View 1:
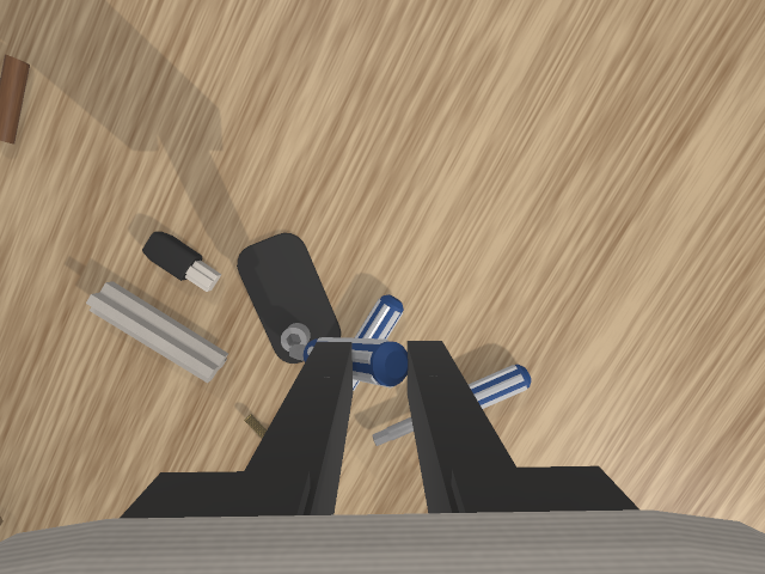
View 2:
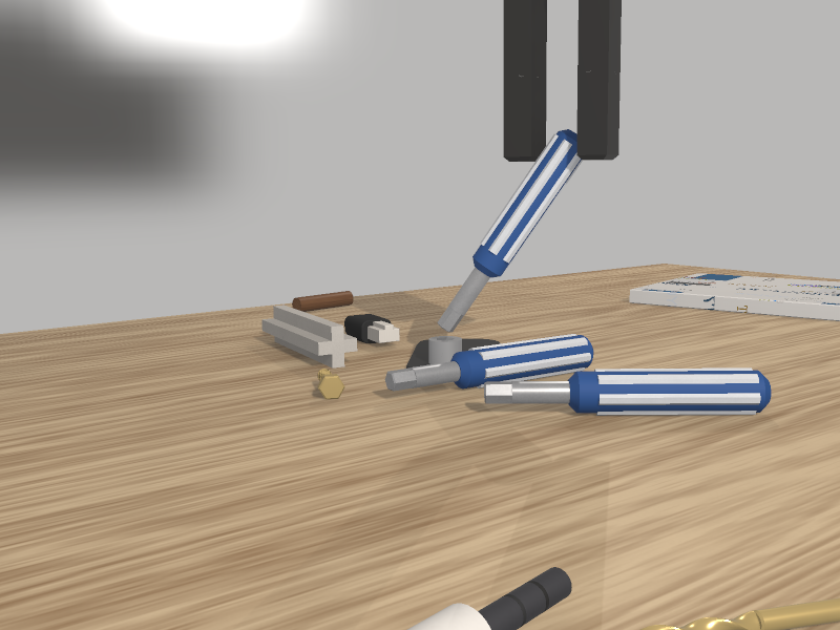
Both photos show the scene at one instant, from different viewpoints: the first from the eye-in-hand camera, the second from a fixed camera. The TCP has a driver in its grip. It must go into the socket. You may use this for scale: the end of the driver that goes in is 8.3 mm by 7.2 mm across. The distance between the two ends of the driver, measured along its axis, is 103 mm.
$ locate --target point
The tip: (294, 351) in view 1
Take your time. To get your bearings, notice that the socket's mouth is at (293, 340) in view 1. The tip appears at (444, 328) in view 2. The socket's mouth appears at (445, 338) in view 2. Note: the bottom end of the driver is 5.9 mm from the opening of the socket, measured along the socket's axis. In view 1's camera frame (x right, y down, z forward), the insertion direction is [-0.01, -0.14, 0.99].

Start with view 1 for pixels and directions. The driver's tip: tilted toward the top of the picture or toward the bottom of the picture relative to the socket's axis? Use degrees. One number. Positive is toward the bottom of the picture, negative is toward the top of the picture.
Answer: 12.7

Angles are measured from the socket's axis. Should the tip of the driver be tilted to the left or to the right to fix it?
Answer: The tip should be tilted to the right.

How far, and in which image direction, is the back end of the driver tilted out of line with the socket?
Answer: 31.5° to the right

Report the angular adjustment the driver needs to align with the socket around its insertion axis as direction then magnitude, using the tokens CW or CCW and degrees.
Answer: CCW 21.1

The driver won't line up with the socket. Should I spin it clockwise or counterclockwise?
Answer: Spin it 21.1° counterclockwise.

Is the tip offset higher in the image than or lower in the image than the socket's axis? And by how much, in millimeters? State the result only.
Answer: Lower, 5 mm

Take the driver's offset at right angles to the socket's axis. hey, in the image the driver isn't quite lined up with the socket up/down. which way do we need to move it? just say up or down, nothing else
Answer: up

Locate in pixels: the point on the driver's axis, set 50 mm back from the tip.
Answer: (331, 356)

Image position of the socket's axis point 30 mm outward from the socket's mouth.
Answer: (280, 357)

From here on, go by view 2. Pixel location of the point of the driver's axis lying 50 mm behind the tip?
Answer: (507, 236)

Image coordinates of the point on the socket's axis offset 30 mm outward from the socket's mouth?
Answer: (444, 273)

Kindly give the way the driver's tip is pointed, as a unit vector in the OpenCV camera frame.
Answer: [-0.55, 0.82, 0.17]

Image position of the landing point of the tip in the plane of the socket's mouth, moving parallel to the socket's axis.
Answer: (444, 341)

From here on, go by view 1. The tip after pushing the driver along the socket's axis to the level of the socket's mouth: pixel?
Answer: (297, 348)

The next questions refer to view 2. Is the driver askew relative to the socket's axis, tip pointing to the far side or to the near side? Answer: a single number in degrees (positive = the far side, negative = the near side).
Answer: 1.7

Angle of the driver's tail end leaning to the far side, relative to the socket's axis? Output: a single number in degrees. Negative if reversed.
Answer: -1.7
